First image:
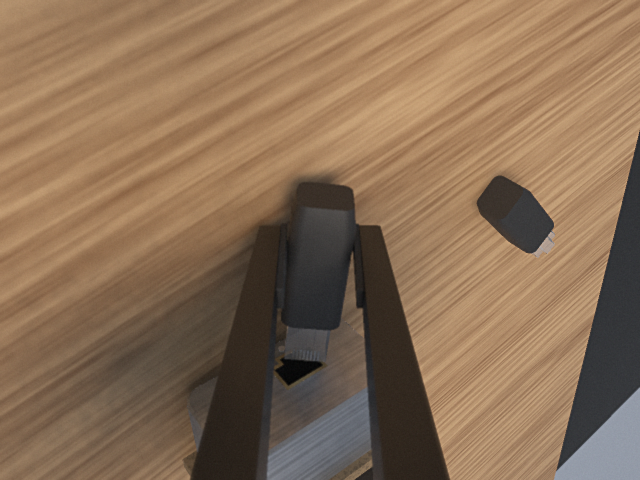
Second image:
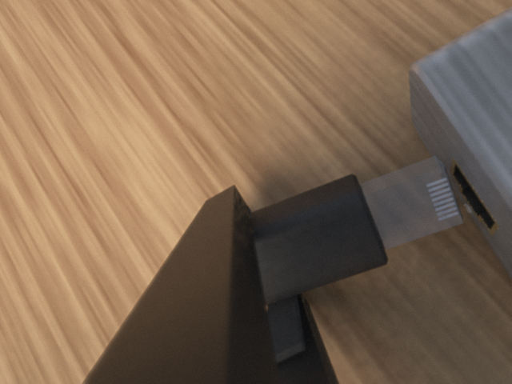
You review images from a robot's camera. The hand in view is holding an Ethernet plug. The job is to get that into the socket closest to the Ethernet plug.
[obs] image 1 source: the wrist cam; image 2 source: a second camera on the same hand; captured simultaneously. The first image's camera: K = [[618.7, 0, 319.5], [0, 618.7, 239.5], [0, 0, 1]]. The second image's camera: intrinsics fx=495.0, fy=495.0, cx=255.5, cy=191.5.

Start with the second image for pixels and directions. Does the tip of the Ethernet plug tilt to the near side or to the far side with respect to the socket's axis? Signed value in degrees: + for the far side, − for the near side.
-2.1
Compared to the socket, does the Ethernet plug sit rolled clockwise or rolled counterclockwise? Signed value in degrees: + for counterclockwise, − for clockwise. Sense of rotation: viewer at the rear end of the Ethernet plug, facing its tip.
-37.2
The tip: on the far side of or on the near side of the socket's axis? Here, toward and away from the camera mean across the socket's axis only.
Far side
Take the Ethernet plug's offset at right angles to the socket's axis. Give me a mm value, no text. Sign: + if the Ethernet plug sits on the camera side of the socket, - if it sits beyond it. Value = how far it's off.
-2
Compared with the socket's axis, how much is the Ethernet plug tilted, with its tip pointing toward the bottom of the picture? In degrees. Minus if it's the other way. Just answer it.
8.1
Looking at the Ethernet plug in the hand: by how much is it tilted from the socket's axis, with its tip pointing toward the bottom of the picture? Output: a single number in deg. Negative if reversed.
8.1
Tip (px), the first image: (305, 352)
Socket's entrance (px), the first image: (298, 367)
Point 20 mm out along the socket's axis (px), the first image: (297, 318)
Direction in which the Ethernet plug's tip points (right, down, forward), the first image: [-0.11, 0.83, 0.55]
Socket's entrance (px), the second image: (473, 197)
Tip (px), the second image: (449, 188)
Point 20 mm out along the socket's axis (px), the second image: (371, 249)
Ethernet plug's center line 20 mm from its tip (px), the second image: (346, 225)
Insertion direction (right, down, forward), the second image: [0.86, -0.48, -0.16]
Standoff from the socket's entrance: 2 mm
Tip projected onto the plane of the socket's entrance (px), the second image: (461, 182)
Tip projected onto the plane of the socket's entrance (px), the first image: (305, 357)
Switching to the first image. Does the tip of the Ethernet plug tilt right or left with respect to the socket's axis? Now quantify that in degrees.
6.5° left
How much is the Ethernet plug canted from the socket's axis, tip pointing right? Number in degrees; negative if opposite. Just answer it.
-6.5
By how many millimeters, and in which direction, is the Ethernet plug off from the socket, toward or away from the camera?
4 mm away from the camera
